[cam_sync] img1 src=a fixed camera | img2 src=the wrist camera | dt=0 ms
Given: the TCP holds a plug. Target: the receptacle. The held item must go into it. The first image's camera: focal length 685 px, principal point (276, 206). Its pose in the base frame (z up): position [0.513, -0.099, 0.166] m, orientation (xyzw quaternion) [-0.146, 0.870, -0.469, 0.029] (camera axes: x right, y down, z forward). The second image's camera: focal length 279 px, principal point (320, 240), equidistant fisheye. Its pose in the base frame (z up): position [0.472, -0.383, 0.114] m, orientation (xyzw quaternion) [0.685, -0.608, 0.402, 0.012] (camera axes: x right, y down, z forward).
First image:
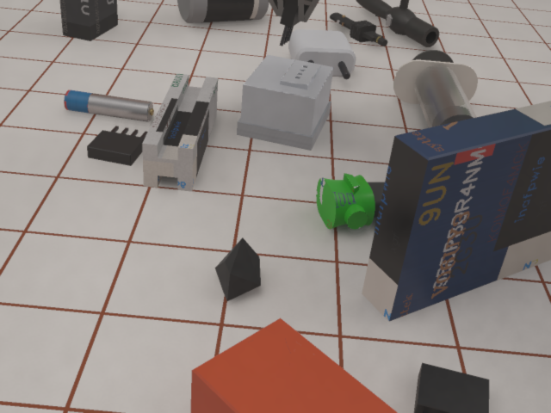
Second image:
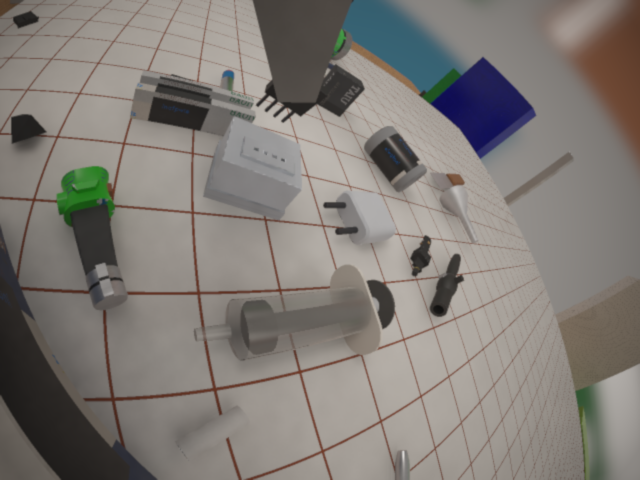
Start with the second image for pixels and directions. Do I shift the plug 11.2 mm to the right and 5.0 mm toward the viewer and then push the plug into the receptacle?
Not yet. Tilt the plug's upper end 12° to the left and 5° away from the viewer, pivoting on its tip. Then make that move, and guide it straight in.

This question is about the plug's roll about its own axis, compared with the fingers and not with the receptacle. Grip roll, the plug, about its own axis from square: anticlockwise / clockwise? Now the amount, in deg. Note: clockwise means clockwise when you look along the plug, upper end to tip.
anticlockwise, 1°
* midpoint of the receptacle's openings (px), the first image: (301, 71)
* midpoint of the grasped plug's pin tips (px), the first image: (284, 43)
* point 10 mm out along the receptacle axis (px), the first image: (303, 53)
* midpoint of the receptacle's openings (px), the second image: (270, 154)
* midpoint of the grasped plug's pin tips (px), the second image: (269, 113)
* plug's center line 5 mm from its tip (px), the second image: (276, 107)
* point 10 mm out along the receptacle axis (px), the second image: (279, 140)
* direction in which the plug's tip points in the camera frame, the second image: [-0.71, 0.30, 0.64]
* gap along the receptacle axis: 17.0 mm
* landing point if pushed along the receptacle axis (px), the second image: (254, 138)
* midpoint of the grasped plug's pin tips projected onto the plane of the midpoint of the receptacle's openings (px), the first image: (281, 75)

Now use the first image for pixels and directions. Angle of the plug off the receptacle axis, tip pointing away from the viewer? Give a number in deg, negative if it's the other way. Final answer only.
-9

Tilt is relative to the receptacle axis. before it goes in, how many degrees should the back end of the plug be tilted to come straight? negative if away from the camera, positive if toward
+9°
